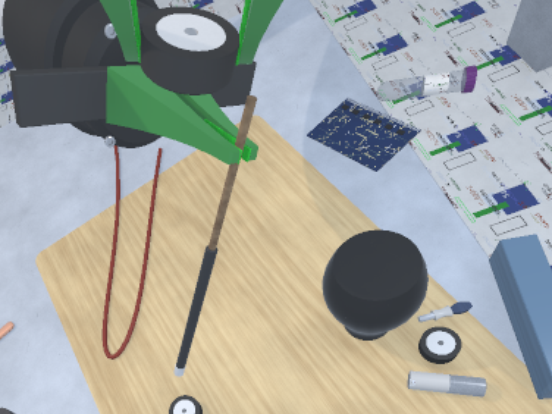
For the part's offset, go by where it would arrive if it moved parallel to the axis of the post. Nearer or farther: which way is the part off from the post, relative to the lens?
Nearer

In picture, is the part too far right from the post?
No

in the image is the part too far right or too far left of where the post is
too far left

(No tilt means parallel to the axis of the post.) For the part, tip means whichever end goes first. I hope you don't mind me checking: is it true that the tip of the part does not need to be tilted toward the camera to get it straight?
No

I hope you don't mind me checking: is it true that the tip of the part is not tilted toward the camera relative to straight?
Yes
